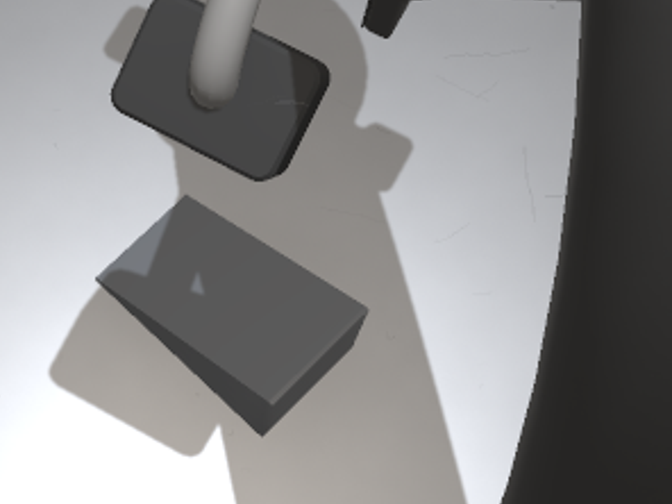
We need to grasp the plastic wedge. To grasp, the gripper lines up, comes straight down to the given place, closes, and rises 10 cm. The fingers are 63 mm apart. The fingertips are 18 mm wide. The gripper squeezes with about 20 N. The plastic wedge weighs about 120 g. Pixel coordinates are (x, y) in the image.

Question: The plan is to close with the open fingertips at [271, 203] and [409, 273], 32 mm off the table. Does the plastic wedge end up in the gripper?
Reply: No.
